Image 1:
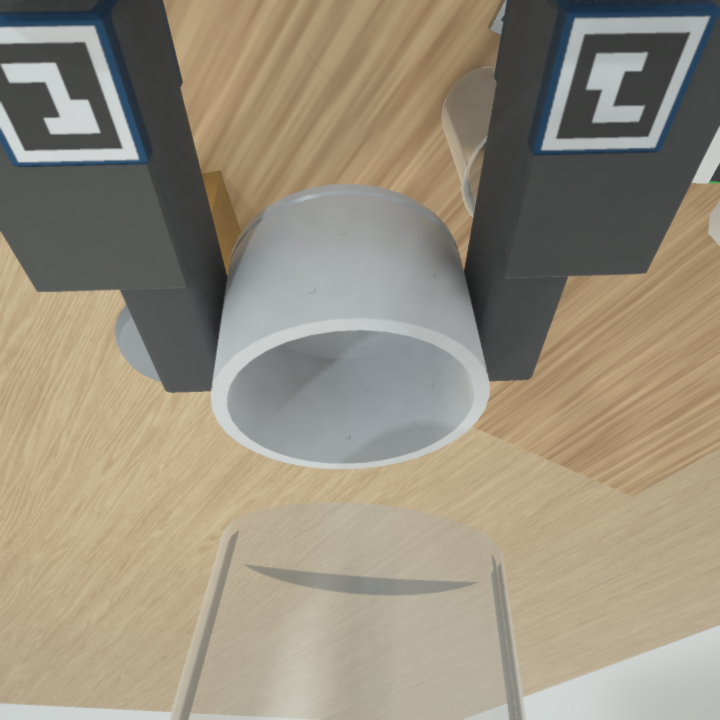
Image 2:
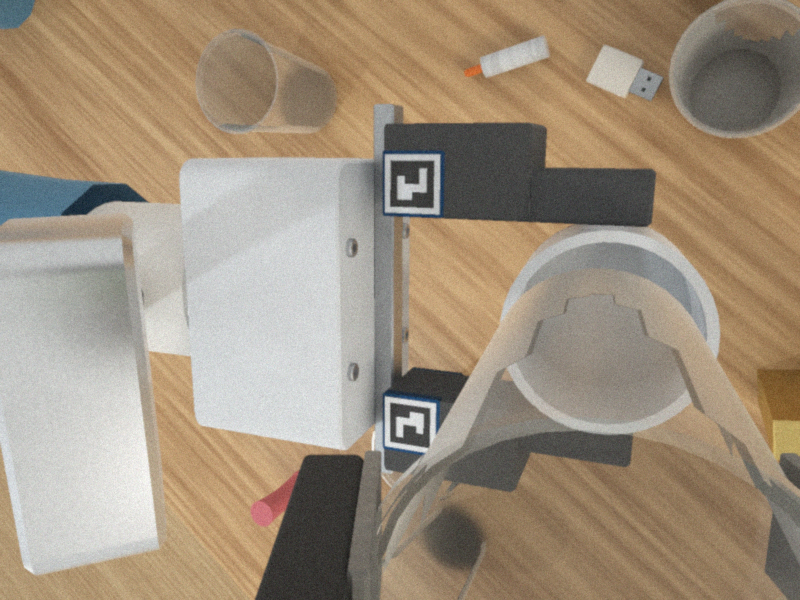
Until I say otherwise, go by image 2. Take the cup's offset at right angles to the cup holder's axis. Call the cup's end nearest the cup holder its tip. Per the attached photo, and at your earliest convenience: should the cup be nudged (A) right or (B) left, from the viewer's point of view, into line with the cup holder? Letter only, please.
A
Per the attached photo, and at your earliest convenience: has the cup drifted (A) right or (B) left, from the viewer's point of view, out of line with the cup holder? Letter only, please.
B
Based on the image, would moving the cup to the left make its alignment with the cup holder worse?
Yes
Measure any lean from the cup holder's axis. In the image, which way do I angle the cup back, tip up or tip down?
Tip down
